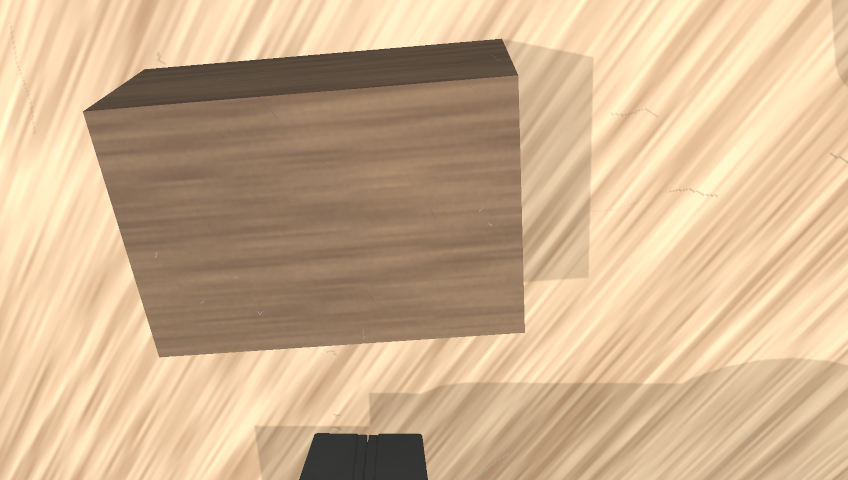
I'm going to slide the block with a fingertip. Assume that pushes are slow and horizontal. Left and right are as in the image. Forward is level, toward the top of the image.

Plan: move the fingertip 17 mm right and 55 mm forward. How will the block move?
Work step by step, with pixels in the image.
The push goes from (369, 463) to (477, 171).
In the image, it goes mostly up.
The center of mass is at (330, 198). Projected to the push's height, it's at (328, 205).
The push's line passes right of the center of mass.
Pushing up, right of the center of mass, turns it counterclockwise.
Answer: It slides, and turns counterclockwise by about 35° (seen from above).
